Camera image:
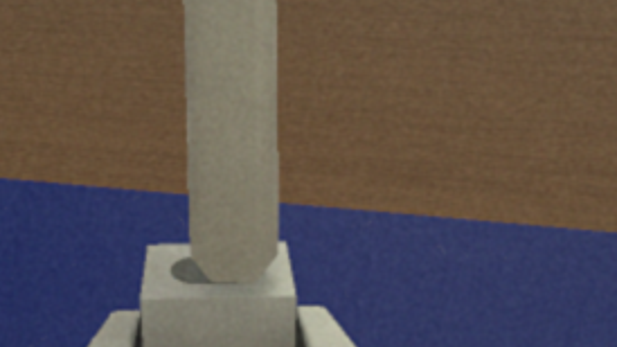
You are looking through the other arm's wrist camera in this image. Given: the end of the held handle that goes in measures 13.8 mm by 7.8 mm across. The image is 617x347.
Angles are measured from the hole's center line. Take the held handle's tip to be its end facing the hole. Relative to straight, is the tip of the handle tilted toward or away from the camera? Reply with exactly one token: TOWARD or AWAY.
TOWARD
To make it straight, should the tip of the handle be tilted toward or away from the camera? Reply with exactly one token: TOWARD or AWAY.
AWAY
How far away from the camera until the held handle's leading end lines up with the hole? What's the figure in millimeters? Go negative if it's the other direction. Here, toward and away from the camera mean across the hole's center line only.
+4
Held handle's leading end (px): x=234, y=277
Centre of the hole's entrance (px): x=217, y=269
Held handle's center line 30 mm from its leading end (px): x=231, y=87
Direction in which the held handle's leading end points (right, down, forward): [0.02, 0.99, 0.16]
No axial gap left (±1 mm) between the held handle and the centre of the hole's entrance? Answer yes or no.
Yes
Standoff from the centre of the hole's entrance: 1 mm
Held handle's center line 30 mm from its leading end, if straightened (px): x=231, y=94
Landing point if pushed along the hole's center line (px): x=234, y=280
